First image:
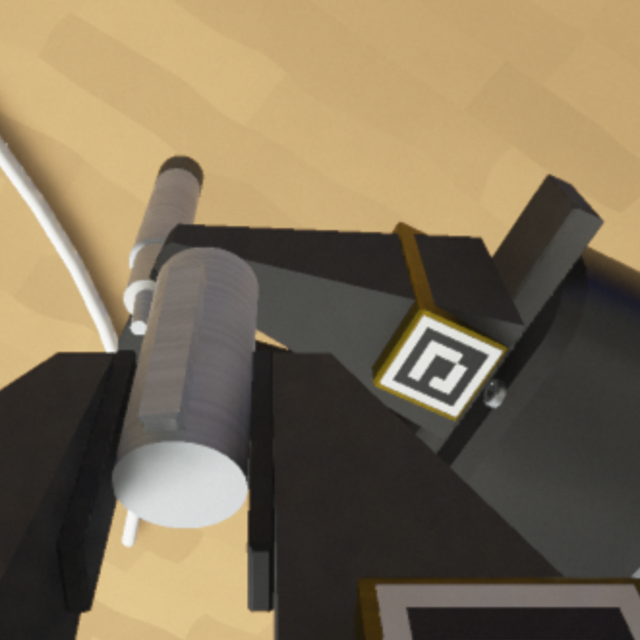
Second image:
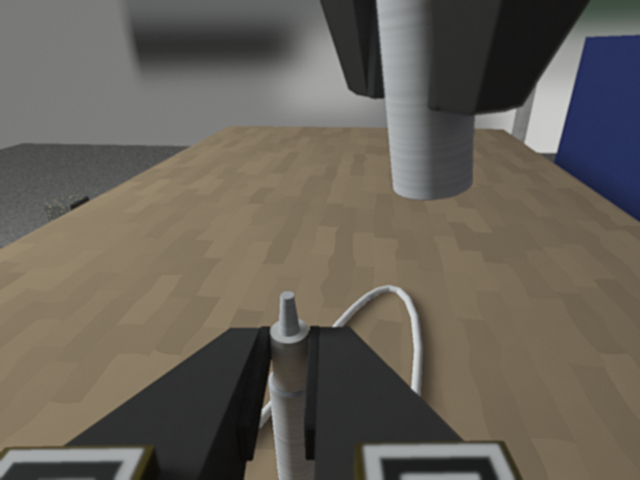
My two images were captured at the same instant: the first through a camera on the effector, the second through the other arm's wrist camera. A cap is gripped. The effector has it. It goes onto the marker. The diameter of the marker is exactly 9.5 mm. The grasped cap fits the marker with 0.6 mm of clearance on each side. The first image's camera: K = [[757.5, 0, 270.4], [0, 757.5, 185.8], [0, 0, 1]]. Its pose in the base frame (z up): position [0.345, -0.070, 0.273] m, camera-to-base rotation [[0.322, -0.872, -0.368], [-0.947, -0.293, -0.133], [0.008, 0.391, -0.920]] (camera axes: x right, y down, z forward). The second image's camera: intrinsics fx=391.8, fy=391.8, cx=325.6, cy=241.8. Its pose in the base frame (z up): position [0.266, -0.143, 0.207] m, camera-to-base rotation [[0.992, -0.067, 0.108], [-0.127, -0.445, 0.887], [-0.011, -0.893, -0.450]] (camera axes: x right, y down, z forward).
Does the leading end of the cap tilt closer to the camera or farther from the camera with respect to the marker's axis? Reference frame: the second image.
farther

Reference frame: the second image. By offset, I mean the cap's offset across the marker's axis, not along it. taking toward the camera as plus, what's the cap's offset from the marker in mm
+1.1 mm

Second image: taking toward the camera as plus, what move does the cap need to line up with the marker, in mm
-1.1 mm

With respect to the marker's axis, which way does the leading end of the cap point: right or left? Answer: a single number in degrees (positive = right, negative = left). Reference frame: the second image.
9

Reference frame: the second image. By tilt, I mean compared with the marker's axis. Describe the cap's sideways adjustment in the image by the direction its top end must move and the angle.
Right, 9°
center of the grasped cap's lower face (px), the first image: (207, 286)
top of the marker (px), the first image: (139, 328)
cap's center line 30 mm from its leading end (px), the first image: (180, 476)
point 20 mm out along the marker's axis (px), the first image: (118, 401)
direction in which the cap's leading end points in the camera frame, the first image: [0.02, -0.53, 0.85]
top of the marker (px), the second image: (287, 294)
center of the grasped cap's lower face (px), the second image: (432, 185)
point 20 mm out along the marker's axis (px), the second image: (281, 207)
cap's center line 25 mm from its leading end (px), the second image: (426, 26)
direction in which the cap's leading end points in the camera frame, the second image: [0.16, 0.86, 0.48]
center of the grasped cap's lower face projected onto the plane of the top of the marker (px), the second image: (418, 302)
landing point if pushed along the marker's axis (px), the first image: (218, 208)
